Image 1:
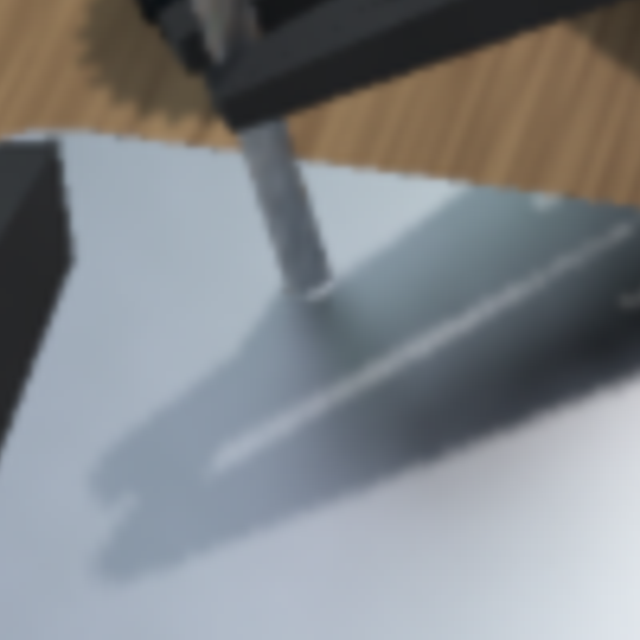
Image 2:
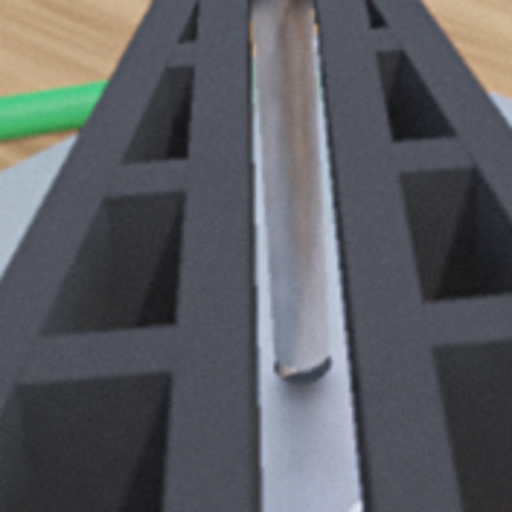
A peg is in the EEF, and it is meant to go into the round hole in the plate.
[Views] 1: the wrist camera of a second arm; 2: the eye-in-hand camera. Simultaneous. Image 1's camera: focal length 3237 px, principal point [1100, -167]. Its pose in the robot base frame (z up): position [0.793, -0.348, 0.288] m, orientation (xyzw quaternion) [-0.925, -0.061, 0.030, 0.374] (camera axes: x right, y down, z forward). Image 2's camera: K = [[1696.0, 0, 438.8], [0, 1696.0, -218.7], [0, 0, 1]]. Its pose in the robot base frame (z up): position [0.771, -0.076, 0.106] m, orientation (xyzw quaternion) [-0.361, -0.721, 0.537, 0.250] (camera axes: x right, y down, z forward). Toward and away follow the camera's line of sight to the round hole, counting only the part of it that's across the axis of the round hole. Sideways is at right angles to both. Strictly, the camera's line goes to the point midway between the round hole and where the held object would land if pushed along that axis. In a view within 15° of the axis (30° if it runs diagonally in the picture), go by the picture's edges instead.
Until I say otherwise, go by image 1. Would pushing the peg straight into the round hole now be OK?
Yes. It's lined up and straight, so slide it straight in.
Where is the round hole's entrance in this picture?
[308, 282]
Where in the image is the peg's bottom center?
[306, 273]
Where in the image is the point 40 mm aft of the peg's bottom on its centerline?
[227, 18]
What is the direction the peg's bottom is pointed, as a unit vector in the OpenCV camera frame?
[0.01, 0.70, 0.72]
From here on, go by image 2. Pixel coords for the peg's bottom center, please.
[302, 350]
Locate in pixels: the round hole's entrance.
[302, 364]
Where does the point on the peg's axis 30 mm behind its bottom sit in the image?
[283, 27]
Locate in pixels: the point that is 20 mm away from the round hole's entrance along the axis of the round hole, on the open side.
[290, 155]
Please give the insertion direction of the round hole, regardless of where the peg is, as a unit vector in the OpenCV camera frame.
[0.03, 0.95, 0.30]
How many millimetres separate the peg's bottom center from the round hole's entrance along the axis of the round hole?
1.4 mm
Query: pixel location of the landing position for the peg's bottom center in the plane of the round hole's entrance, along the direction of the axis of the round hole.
[302, 364]
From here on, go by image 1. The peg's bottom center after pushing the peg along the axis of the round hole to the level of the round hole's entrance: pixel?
[309, 281]
